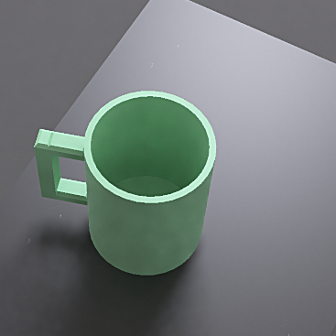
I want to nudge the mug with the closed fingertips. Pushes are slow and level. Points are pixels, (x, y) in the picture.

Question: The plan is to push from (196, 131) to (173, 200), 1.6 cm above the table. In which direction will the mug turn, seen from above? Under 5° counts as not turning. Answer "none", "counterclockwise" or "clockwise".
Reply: clockwise
